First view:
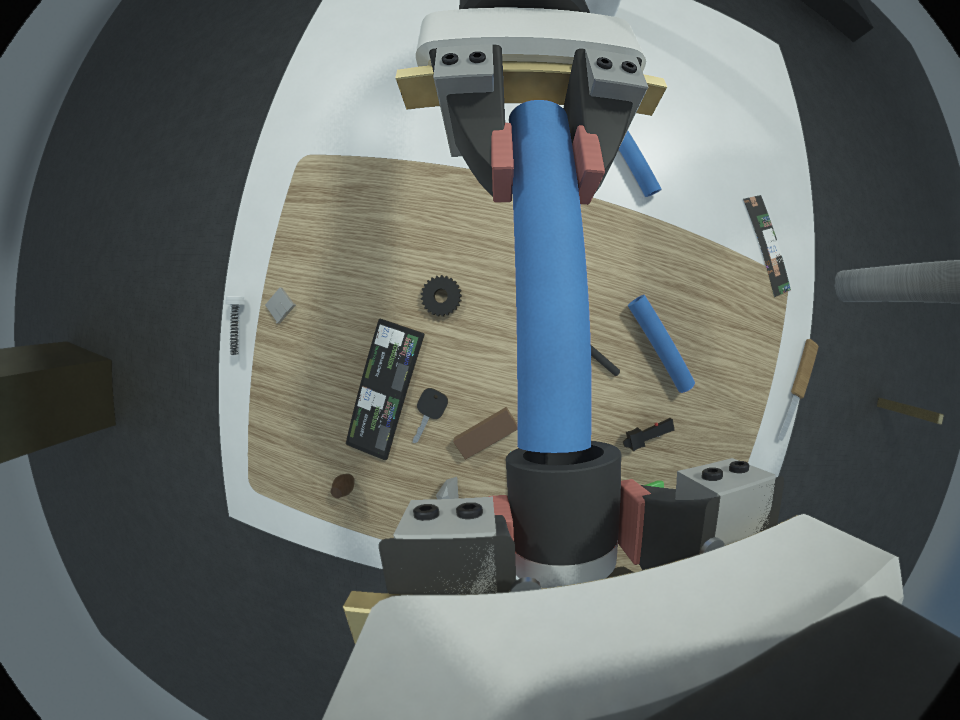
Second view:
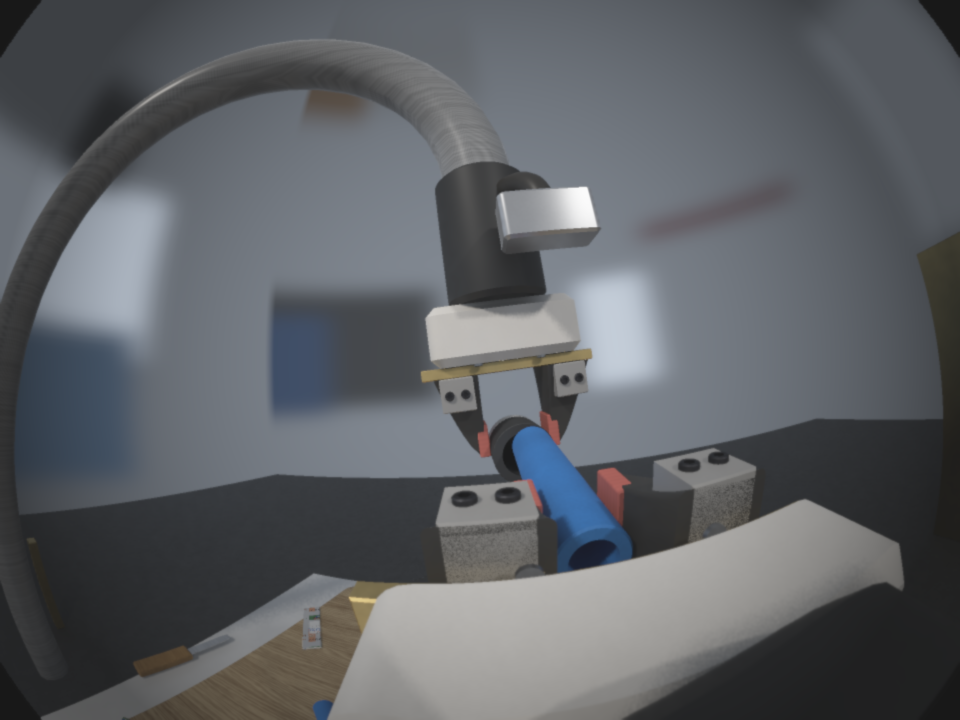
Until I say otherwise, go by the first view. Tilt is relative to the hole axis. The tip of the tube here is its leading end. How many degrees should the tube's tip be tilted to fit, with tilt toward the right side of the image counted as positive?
3°
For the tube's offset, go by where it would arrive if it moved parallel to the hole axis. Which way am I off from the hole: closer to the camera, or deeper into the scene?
Closer to the camera.
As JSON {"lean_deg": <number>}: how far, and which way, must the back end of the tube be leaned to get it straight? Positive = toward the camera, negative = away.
{"lean_deg": 4}
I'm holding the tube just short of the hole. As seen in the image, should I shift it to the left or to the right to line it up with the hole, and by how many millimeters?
To the right, 2.5 mm
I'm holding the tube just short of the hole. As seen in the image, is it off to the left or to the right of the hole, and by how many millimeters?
To the left, 2.5 mm
